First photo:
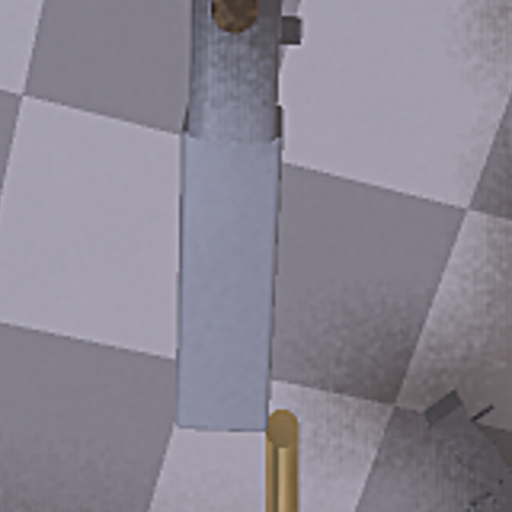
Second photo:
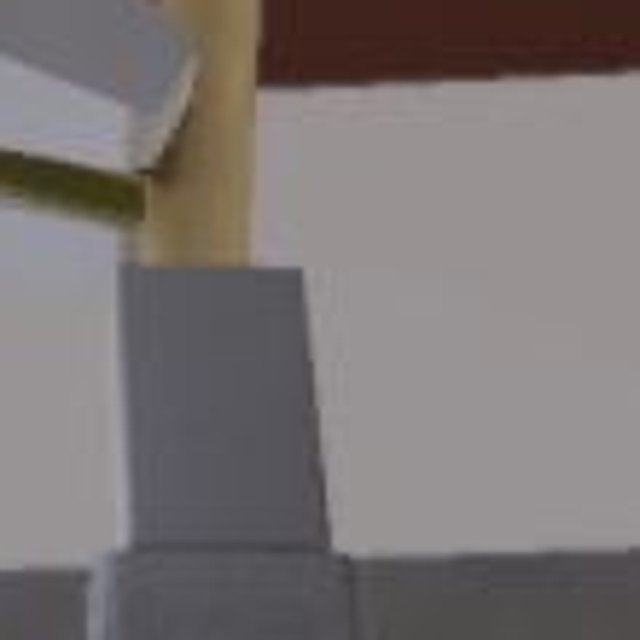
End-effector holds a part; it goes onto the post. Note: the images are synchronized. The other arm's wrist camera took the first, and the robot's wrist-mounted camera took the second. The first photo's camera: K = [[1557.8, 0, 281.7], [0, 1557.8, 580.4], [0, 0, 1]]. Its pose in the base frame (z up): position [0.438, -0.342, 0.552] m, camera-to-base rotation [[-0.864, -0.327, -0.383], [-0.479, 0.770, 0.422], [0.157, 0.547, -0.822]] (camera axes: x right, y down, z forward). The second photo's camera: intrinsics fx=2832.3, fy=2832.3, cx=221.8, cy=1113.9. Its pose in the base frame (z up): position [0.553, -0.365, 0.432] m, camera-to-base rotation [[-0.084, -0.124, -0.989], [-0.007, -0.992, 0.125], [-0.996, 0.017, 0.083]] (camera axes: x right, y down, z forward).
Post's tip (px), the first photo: [282, 428]
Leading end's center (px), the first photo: [223, 405]
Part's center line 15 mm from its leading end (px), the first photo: [230, 211]
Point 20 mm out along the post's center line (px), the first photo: [282, 173]
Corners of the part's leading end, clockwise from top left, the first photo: [182, 378], [268, 382], [267, 434], [174, 430]
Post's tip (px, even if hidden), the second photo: [190, 352]
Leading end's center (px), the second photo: [204, 309]
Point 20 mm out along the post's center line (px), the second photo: [177, 592]
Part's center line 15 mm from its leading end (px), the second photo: [219, 500]
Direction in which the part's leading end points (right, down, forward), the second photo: [-0.06, -0.84, 0.54]
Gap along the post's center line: 2 mm
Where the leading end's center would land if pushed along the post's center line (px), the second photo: [205, 290]
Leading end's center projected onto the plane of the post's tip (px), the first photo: [223, 424]
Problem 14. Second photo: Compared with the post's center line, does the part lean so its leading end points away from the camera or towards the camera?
Towards
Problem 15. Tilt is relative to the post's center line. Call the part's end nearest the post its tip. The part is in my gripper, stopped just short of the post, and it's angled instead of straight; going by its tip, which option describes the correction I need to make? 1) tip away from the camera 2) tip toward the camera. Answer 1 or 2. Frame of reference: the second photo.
1
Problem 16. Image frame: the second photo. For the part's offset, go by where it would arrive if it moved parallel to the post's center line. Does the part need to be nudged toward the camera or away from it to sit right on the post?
Away from it
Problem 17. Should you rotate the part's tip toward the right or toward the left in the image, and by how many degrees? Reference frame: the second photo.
Toward the right, 5°
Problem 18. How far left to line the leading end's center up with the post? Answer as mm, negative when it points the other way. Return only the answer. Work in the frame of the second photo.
+1
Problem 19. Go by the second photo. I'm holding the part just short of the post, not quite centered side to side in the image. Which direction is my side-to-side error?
Rightward.
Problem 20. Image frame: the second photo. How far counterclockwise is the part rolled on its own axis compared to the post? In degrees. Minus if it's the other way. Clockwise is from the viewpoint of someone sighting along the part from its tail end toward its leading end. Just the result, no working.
0
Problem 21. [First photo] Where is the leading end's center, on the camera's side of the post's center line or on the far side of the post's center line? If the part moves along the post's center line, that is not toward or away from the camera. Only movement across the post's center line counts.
Far side
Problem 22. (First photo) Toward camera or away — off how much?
1 mm away from the camera.
